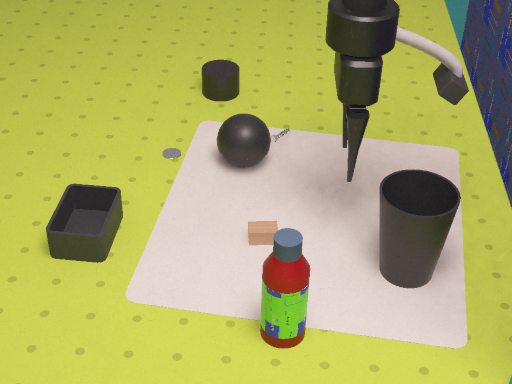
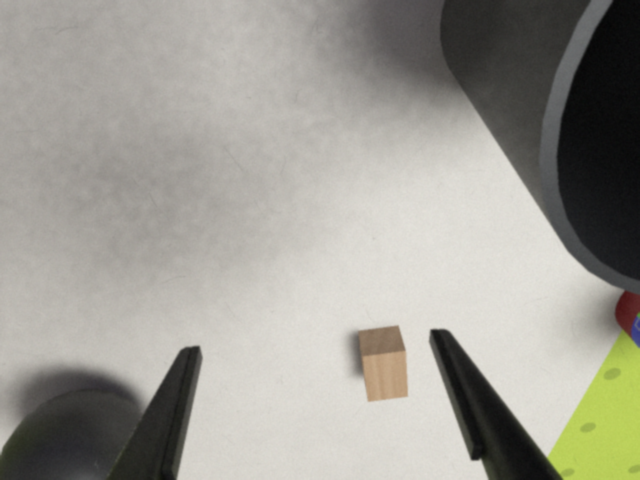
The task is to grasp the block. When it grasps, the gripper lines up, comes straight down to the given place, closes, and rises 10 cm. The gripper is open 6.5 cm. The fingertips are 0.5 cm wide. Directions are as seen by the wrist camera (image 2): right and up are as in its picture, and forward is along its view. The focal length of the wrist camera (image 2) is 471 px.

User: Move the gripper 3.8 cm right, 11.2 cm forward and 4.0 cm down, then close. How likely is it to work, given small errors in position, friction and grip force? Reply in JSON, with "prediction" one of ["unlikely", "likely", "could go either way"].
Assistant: {"prediction": "could go either way"}

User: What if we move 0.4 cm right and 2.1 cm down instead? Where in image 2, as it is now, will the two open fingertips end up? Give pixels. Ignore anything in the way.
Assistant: (217, 423) and (443, 406)

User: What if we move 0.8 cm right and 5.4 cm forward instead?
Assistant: (255, 319) and (417, 307)

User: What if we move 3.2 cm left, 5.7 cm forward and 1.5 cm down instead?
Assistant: (157, 356) and (317, 344)

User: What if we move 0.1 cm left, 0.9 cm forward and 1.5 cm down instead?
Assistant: (207, 392) and (420, 377)

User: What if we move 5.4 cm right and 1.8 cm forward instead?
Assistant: (384, 338) and (583, 323)

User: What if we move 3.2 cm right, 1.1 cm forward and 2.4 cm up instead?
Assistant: (316, 265) and (524, 250)

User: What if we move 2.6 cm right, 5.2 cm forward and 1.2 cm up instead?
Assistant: (301, 288) and (465, 277)

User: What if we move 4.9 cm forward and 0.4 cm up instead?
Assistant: (233, 310) and (400, 299)
